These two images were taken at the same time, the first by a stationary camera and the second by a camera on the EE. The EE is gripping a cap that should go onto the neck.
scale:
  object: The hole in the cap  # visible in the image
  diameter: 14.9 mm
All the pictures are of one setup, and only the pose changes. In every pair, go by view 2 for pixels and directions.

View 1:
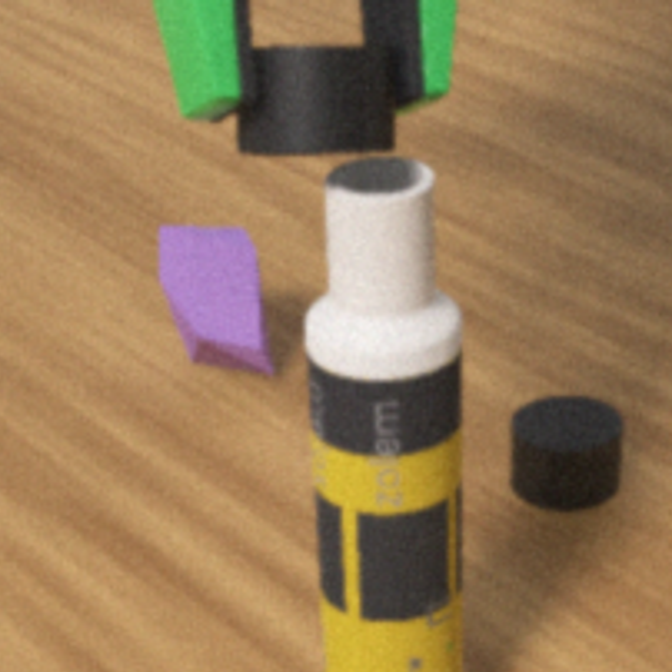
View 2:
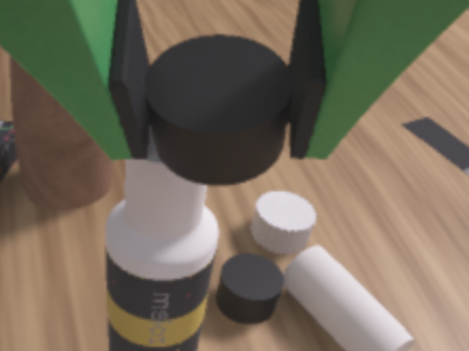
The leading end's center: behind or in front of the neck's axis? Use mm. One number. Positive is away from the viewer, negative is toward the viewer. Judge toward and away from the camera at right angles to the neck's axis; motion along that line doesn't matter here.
-2.5

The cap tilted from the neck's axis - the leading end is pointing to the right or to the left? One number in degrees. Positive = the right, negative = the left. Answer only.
7.5
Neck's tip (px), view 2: (170, 139)
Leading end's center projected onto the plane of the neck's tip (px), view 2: (216, 153)

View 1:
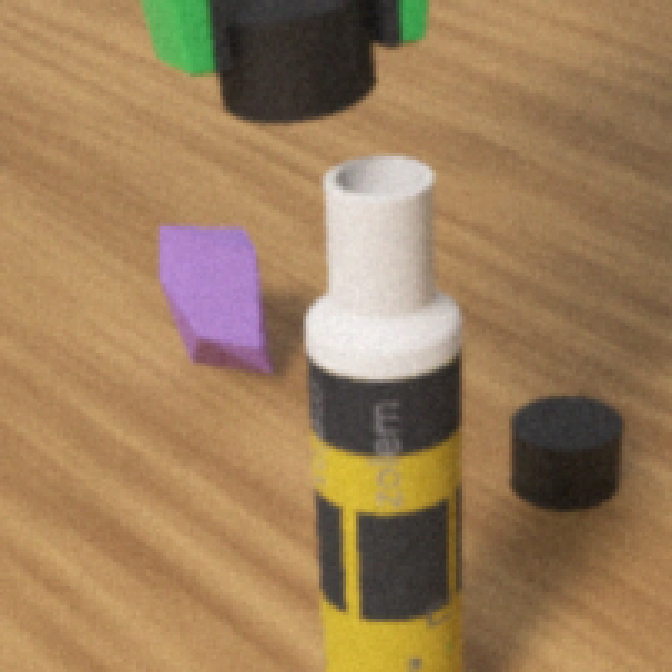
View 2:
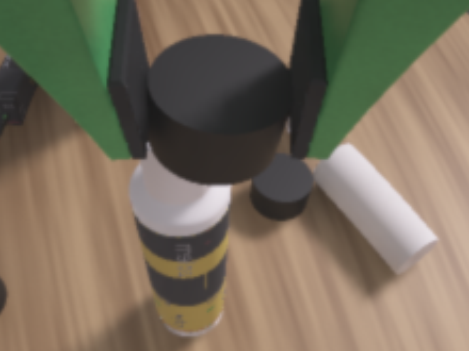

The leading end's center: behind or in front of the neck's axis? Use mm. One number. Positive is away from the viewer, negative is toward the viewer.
-9.9

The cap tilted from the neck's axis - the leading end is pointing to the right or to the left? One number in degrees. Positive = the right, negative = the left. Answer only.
-5.2
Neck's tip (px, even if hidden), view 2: (174, 124)
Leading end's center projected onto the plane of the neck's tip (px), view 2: (212, 167)

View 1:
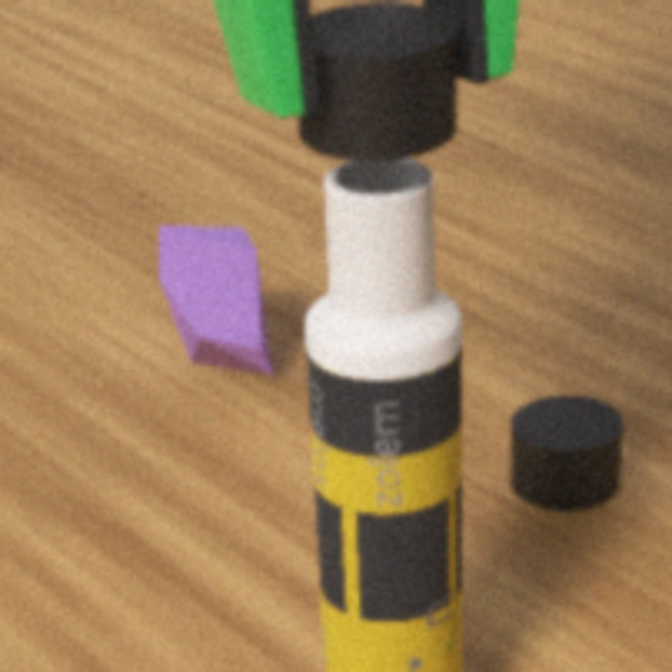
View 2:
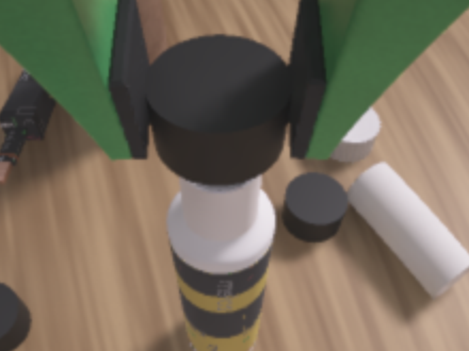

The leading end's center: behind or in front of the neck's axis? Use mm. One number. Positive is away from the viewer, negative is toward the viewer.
0.0

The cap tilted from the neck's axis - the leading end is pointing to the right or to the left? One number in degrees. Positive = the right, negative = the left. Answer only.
0.0
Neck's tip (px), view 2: (219, 157)
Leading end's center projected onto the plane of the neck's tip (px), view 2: (219, 157)

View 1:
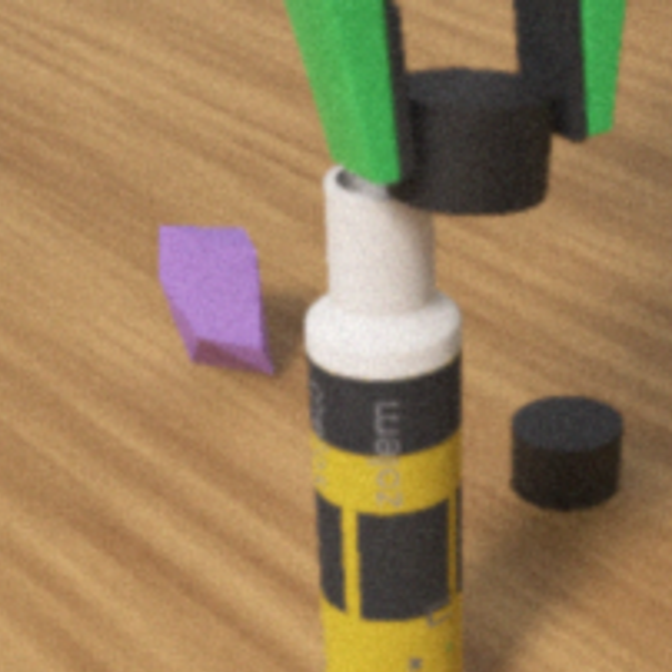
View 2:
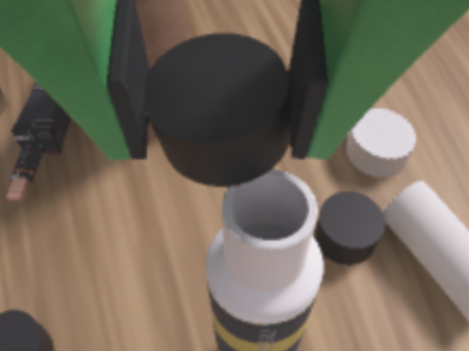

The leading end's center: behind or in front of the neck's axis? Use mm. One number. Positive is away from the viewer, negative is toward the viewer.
12.5

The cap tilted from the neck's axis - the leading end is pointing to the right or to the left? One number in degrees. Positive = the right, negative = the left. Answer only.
6.1
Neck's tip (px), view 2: (269, 206)
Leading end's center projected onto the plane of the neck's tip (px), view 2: (226, 138)

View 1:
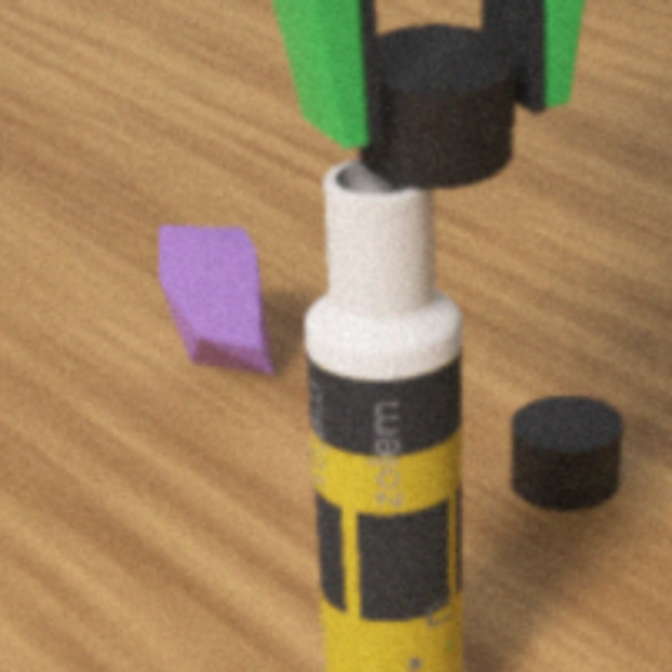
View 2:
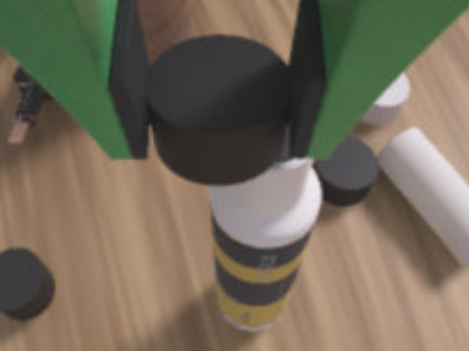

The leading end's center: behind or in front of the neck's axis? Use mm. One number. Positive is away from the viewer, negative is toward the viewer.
-1.7

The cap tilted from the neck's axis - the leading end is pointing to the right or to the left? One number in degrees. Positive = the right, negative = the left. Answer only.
-0.1
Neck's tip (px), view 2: (273, 133)
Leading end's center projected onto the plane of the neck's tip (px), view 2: (219, 139)

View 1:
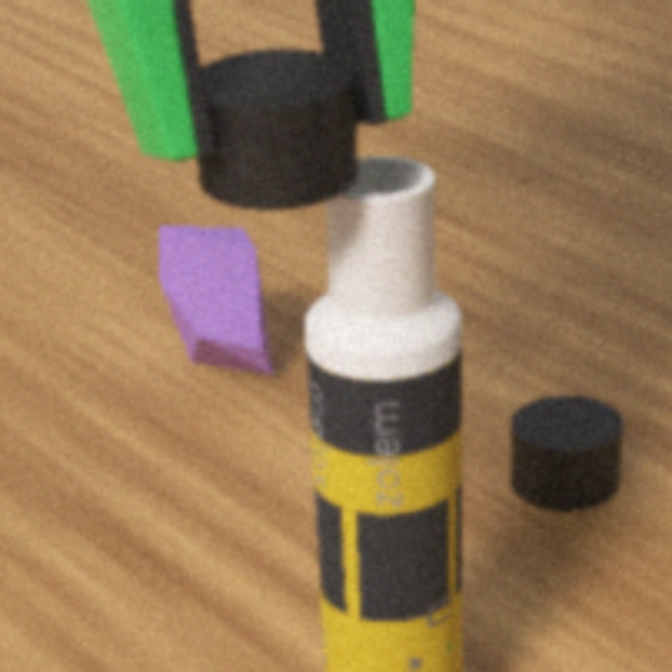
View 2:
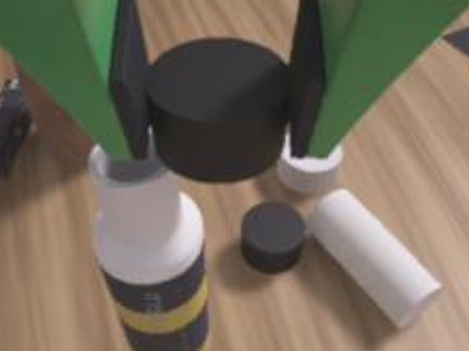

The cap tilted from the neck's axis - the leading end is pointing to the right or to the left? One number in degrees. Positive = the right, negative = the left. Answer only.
0.0
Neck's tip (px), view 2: (131, 155)
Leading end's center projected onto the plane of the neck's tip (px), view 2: (219, 150)
